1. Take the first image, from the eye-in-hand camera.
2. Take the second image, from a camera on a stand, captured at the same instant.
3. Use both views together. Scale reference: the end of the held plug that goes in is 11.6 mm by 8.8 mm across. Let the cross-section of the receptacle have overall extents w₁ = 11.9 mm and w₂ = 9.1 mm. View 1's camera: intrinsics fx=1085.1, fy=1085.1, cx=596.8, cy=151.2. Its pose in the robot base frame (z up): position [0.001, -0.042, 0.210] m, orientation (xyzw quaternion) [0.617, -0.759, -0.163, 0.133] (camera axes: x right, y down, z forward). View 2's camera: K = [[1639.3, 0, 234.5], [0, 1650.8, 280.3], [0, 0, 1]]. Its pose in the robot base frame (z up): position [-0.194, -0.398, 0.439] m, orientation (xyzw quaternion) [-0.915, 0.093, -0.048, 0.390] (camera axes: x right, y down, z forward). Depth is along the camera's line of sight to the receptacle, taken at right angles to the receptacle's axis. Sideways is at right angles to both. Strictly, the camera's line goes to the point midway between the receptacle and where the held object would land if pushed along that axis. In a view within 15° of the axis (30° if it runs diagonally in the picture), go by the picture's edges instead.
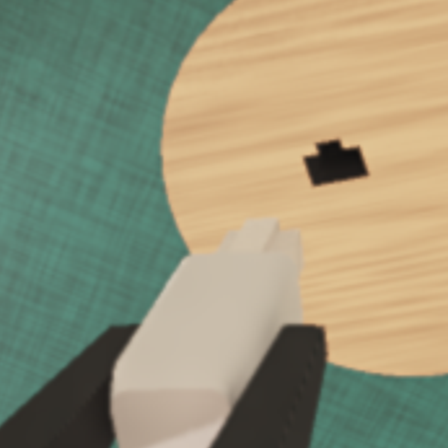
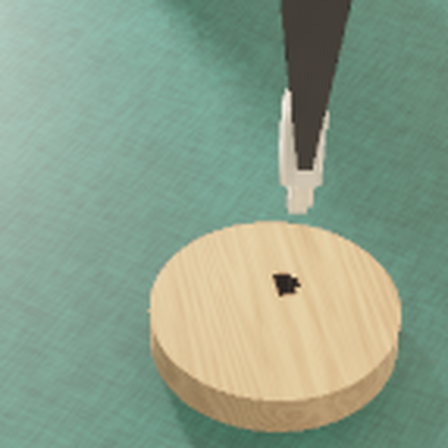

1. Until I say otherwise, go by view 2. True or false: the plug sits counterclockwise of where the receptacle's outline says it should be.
False.
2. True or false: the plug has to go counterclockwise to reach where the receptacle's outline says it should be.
True.
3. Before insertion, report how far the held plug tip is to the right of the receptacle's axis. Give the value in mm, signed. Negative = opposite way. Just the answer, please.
2.7
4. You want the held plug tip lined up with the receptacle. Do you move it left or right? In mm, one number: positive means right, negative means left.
-2.7
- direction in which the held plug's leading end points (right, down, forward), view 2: [-0.04, 0.69, 0.72]
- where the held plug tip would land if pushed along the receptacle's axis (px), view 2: (292, 279)
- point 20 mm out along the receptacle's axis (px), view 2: (286, 244)
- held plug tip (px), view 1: (267, 247)
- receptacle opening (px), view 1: (335, 166)
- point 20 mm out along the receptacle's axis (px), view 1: (311, 213)
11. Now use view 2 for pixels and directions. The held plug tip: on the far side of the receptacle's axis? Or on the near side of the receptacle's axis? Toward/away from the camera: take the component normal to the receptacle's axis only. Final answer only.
far side
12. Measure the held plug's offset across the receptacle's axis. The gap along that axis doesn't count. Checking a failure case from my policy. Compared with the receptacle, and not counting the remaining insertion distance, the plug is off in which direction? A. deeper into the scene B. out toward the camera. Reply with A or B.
A
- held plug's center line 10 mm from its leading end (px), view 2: (298, 181)
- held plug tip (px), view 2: (296, 202)
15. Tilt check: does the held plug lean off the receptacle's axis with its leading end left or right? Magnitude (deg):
2° left
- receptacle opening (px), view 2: (284, 284)
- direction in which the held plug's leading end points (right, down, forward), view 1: [-0.04, -0.39, 0.92]
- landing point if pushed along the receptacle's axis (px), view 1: (320, 152)
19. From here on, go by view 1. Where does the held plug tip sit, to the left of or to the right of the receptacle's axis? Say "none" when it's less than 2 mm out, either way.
left
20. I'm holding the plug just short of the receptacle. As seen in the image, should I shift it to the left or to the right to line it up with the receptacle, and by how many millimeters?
To the right, 3.8 mm
